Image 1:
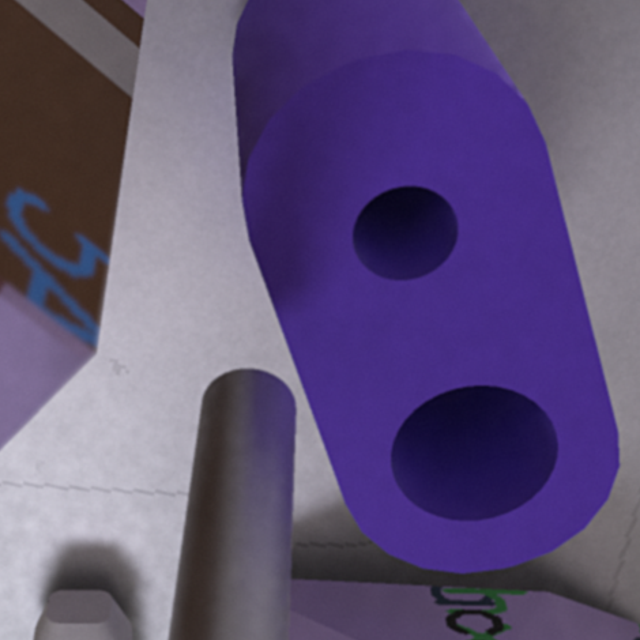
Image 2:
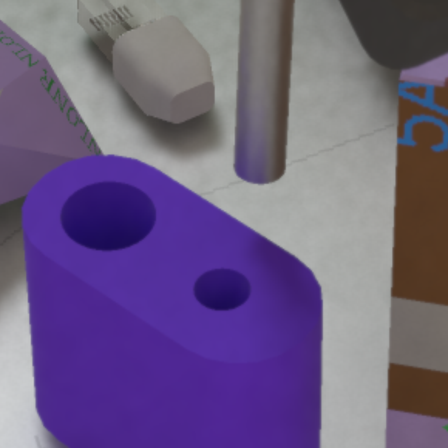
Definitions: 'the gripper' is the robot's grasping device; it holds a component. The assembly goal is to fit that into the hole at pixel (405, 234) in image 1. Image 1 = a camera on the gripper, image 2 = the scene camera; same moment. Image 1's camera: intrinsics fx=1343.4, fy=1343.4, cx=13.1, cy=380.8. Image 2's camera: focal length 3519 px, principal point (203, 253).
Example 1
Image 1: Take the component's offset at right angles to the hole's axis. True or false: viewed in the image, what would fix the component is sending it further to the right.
True
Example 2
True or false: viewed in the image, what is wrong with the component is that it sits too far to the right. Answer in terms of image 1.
False
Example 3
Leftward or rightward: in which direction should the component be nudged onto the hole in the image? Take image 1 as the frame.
Rightward
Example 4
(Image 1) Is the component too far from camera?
Yes
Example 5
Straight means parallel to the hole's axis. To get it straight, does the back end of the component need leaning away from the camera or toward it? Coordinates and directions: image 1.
Toward the camera
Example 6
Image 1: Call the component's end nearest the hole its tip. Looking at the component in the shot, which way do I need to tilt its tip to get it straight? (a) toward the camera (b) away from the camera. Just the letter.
b
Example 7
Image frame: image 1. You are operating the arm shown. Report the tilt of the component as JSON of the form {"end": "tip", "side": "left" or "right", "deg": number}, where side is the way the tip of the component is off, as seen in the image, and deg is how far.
{"end": "tip", "side": "right", "deg": 5}
